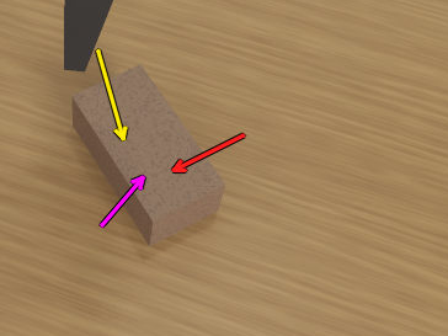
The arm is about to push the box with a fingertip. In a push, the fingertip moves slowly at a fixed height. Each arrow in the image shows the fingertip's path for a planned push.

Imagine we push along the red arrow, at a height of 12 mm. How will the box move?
It slides, and turns clockwise by about 20° (seen from above).
